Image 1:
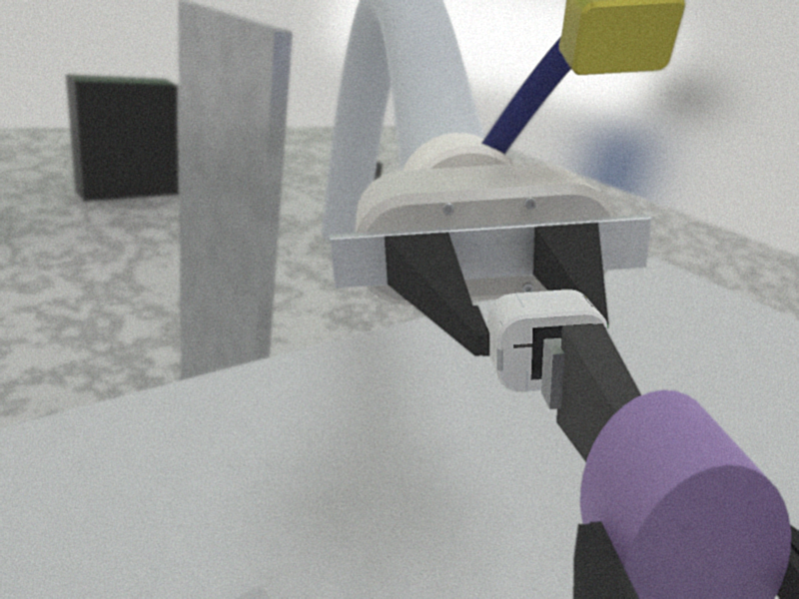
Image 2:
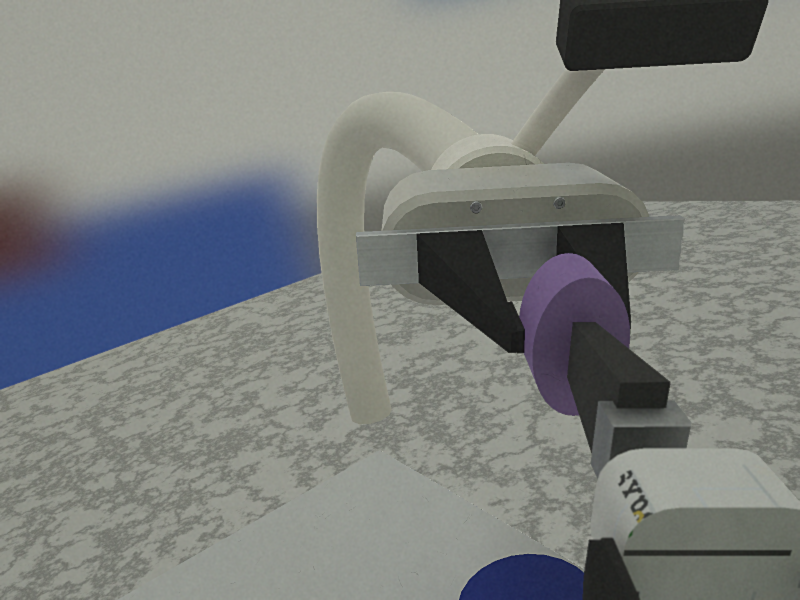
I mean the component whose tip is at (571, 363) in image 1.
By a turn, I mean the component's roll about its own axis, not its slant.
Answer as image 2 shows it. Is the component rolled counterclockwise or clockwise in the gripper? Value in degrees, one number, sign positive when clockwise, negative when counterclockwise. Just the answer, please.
2
